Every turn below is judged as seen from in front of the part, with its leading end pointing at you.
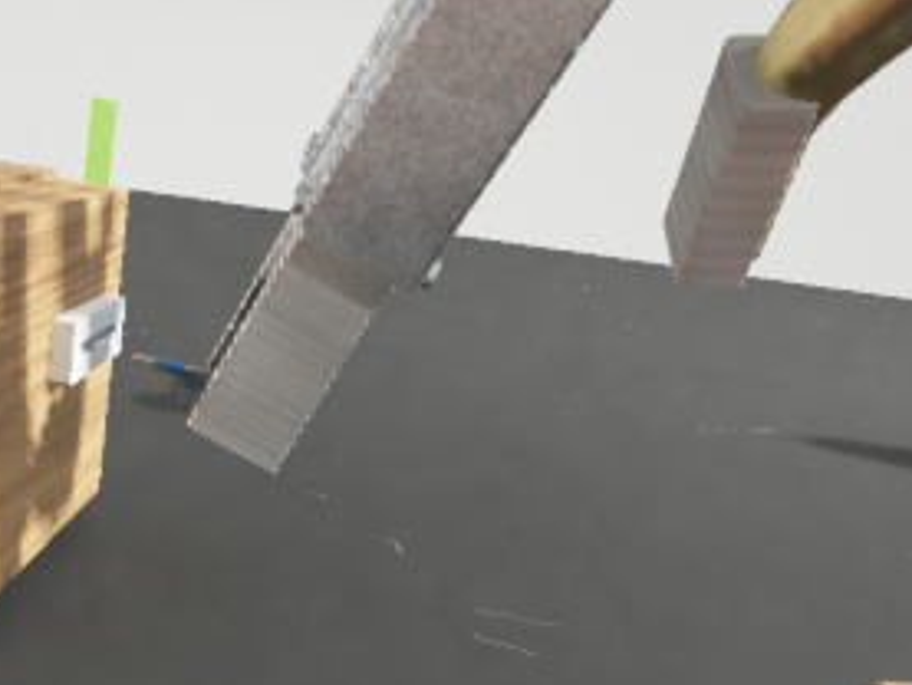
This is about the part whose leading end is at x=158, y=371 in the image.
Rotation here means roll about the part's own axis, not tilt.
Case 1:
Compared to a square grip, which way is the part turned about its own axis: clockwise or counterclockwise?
Counterclockwise

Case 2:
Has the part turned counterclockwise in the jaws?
Yes
